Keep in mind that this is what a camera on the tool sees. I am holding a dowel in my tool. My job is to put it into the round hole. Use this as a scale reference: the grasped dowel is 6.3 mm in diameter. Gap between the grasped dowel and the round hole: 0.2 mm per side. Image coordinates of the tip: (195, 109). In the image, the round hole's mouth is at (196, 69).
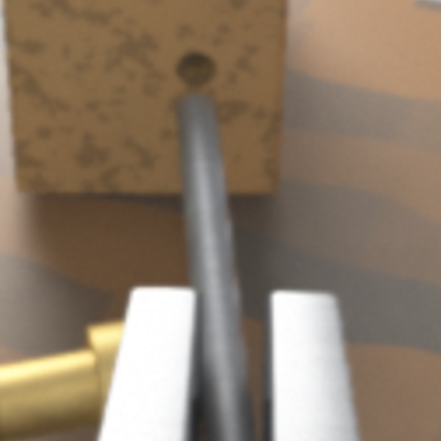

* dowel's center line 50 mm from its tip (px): (225, 394)
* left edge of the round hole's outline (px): (175, 69)
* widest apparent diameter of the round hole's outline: 41 px
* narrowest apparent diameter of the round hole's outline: 34 px
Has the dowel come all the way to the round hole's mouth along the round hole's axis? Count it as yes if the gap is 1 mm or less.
no
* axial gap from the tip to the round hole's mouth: 0.9 cm
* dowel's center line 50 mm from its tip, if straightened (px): (189, 359)
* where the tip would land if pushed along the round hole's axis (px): (196, 76)
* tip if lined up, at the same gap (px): (195, 103)
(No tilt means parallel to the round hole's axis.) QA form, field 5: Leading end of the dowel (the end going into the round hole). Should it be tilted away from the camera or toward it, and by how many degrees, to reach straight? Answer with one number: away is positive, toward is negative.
8°
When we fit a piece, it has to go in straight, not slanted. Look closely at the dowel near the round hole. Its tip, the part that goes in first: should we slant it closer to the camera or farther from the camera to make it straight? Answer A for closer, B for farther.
B
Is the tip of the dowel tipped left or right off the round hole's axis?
left
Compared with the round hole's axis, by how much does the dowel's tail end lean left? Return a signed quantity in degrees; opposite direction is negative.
-5
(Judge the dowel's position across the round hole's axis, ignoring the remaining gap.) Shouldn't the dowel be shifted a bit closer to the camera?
Yes
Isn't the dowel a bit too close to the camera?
No
